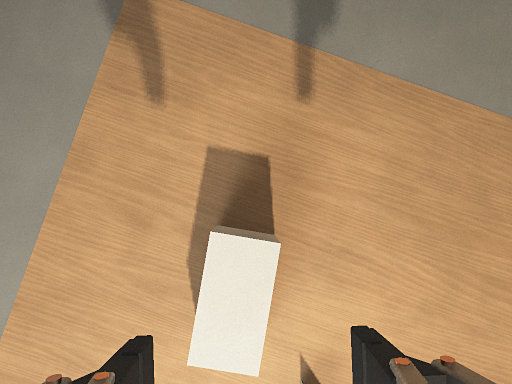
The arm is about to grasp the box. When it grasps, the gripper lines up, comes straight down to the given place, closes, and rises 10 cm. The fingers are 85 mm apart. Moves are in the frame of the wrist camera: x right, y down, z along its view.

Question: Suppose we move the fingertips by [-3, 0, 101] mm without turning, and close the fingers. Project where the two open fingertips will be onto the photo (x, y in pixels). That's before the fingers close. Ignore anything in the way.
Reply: [192, 293] and [306, 288]

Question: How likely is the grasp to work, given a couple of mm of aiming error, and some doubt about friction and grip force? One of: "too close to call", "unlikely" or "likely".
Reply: likely

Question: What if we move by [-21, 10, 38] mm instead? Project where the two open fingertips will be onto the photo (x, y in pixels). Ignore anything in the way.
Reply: [138, 346] and [293, 339]

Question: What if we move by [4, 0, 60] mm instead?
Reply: [191, 313] and [329, 307]
